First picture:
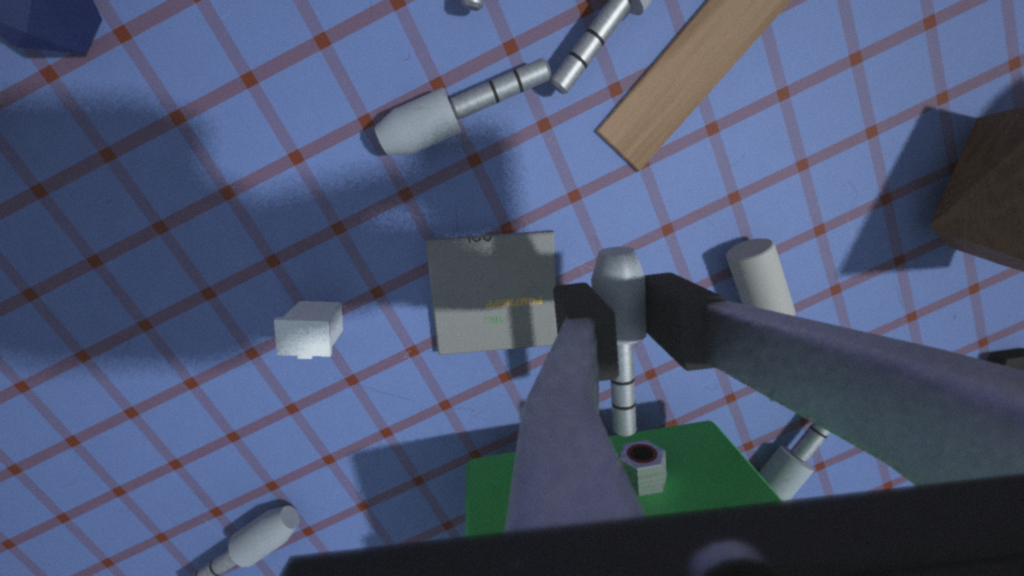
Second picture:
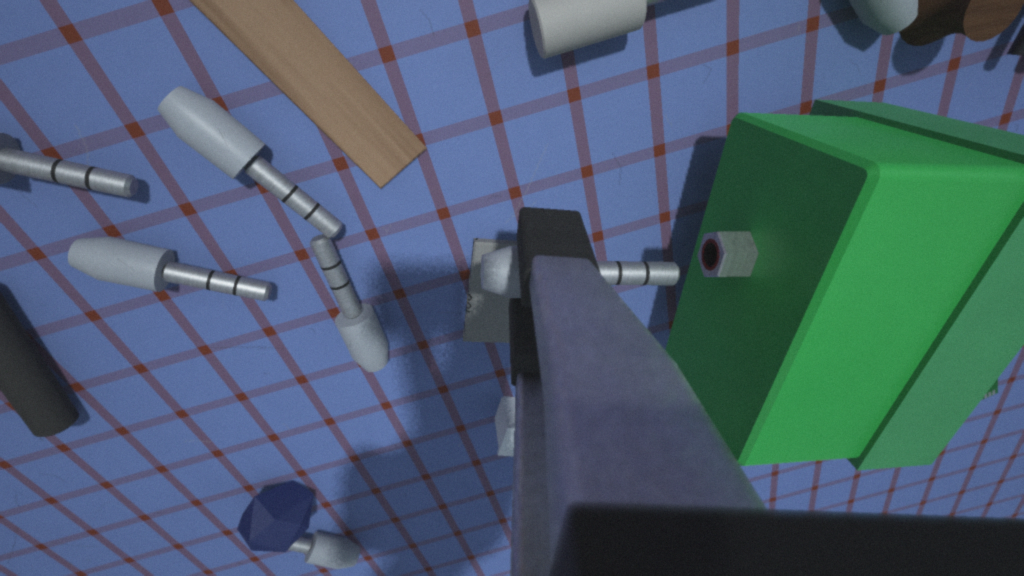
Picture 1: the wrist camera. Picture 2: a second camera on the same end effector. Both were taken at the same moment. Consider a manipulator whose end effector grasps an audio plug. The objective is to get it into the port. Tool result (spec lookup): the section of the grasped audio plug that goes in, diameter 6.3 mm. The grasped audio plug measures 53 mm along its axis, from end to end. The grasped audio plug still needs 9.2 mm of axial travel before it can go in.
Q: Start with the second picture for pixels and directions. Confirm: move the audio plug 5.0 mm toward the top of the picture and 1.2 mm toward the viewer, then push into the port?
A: Yes. It's already straight, so go ahead.
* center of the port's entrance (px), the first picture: (642, 453)
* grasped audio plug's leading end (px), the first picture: (624, 431)
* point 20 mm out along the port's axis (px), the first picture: (638, 393)
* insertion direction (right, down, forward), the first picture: [0.13, 0.94, 0.30]
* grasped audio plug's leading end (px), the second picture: (675, 273)
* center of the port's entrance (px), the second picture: (710, 254)
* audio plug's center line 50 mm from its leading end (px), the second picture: (492, 271)
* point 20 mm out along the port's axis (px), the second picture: (639, 255)
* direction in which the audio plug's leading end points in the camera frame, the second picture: [0.99, 0.01, 0.15]
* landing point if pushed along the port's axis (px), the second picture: (707, 273)
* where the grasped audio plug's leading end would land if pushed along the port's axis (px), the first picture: (626, 459)

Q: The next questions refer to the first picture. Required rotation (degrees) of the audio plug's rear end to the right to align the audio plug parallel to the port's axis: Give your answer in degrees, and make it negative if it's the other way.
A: -1

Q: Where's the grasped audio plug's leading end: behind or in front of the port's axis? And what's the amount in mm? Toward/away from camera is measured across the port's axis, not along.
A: in front, 2.7 mm

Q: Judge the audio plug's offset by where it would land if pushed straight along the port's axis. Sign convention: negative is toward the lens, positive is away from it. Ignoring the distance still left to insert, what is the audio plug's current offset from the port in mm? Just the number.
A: -2.7
